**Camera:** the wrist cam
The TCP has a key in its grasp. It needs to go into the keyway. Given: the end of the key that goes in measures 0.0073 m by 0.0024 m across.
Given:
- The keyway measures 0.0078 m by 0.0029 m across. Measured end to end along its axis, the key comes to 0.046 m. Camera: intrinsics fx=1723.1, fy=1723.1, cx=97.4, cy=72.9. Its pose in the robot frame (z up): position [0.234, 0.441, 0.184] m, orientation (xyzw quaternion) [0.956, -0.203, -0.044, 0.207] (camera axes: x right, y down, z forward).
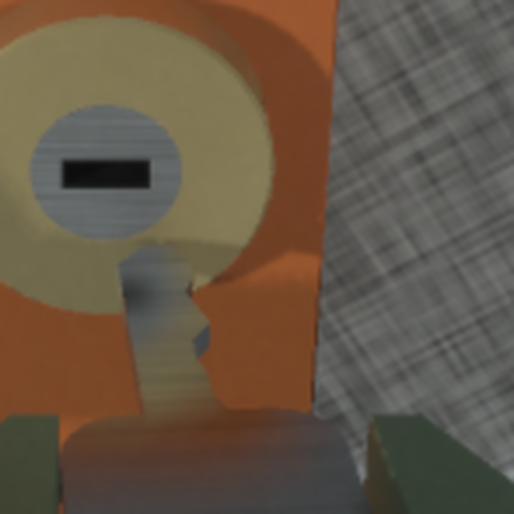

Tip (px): [155, 257]
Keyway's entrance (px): [106, 173]
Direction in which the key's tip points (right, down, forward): [-0.09, -0.41, 0.91]
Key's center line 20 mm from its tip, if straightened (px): [163, 389]
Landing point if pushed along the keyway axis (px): [154, 246]

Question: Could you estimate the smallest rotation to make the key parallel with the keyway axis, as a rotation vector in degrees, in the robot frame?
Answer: [-2, -5, 0]

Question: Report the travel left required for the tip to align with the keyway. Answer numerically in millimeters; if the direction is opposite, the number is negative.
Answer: 4.0

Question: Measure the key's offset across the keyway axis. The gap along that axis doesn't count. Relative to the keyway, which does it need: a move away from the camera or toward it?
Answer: toward

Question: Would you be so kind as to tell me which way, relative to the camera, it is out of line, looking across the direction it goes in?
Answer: Away from the camera

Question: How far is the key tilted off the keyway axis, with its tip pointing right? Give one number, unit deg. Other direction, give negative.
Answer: -5

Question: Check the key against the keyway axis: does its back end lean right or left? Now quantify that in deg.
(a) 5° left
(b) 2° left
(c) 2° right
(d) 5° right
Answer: d

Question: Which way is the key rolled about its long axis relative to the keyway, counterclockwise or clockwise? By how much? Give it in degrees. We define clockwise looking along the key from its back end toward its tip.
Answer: 0°

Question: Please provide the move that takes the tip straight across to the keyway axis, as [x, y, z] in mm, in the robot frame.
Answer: [-1.0, 8.4, 0.0]

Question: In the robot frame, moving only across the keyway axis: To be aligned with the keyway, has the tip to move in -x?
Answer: Yes
